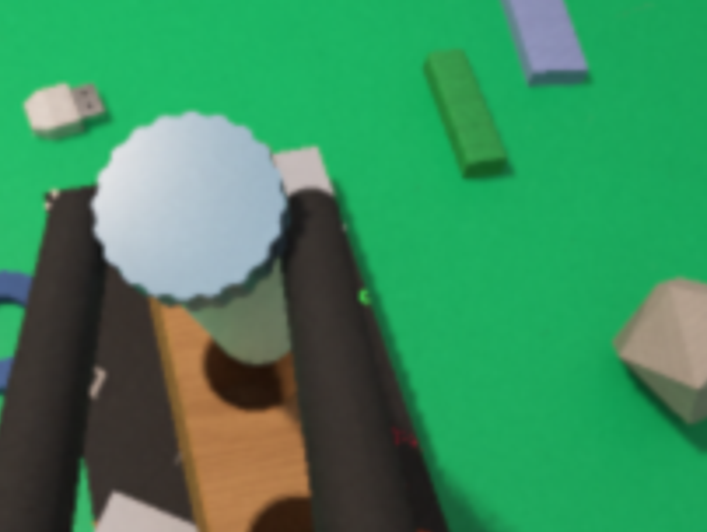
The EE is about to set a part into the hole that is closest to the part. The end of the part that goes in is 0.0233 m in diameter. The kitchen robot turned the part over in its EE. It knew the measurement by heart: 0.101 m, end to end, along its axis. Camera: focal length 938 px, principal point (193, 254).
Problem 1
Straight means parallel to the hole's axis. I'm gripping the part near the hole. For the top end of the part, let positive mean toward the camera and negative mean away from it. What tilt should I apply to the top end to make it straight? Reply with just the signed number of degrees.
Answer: -19

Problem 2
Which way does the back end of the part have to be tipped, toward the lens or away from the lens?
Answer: Away from the lens

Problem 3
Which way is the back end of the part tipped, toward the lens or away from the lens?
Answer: Toward the lens

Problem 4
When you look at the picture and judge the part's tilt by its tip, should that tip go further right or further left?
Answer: The tip should go further left.

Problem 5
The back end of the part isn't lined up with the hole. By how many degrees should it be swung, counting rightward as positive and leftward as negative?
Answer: +7°
